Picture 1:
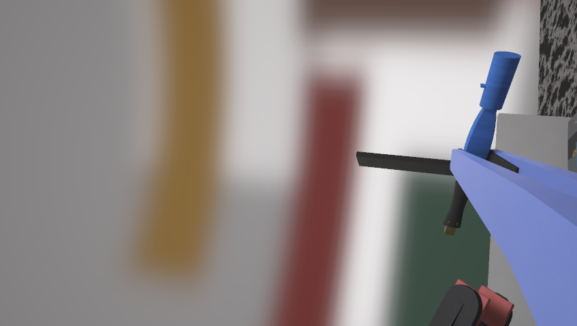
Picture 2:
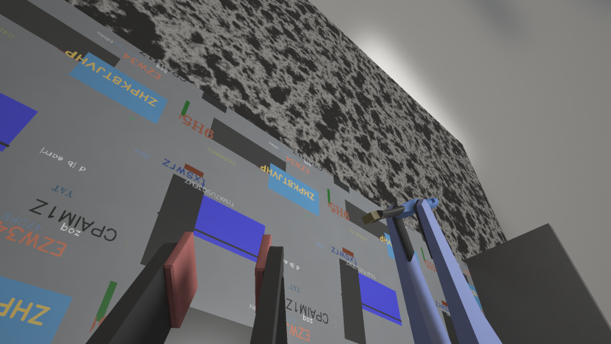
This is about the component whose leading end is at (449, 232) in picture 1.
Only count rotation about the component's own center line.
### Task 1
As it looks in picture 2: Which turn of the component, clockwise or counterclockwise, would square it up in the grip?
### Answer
clockwise
